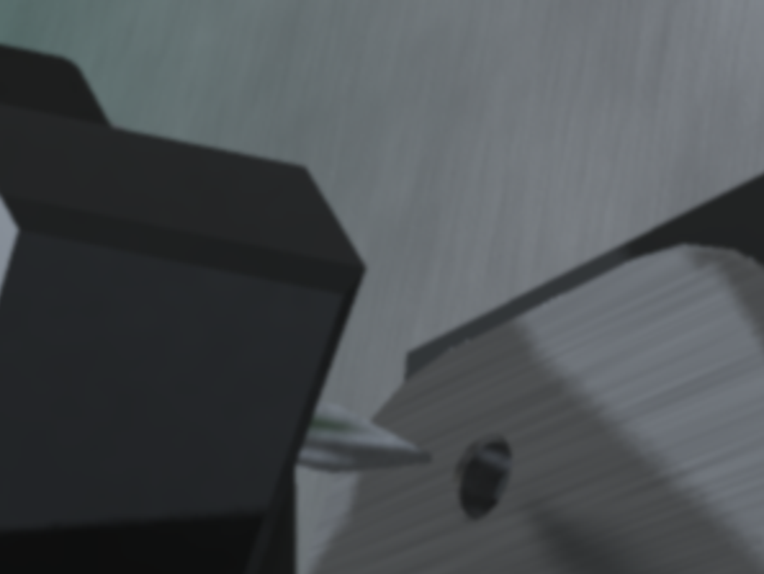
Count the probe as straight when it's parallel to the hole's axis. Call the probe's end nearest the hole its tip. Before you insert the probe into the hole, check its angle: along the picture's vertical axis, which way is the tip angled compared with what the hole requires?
Up

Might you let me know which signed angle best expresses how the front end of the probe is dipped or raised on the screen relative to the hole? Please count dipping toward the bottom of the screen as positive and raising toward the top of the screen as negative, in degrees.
-13.8°

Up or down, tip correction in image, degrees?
Down 13.8°

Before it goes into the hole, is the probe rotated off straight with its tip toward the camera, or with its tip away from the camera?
It's rotated with its tip toward the camera.

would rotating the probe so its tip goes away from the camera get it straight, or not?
yes
